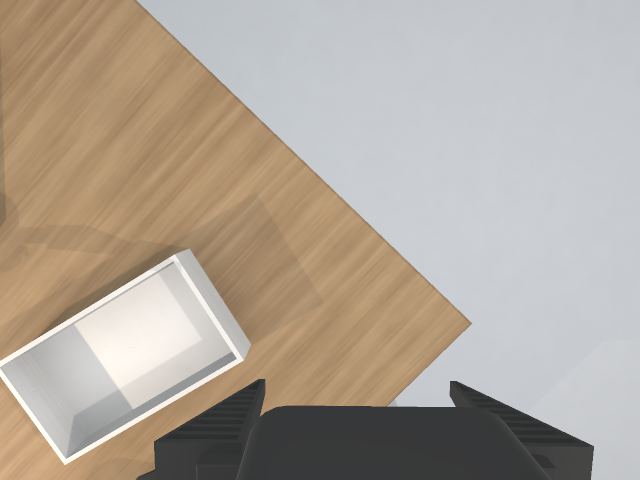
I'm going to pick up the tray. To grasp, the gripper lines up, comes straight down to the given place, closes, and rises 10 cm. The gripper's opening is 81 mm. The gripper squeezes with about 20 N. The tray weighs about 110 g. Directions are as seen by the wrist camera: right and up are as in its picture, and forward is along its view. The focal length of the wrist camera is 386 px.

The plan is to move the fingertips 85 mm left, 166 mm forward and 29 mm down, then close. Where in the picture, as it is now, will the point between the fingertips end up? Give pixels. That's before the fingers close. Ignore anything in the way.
(241, 348)

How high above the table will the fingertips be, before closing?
7 mm

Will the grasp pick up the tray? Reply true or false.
true
